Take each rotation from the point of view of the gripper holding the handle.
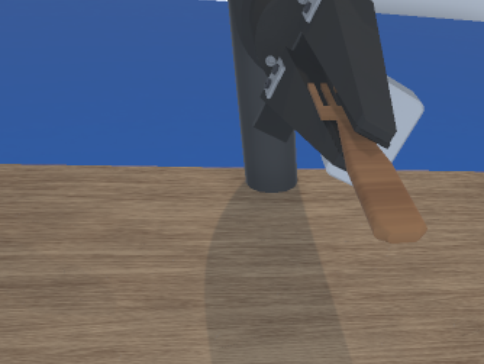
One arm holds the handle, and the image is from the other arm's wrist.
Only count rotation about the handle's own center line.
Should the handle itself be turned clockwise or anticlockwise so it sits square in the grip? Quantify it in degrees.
anticlockwise, 29°
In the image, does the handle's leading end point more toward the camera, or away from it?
toward
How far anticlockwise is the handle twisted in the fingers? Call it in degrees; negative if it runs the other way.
-29
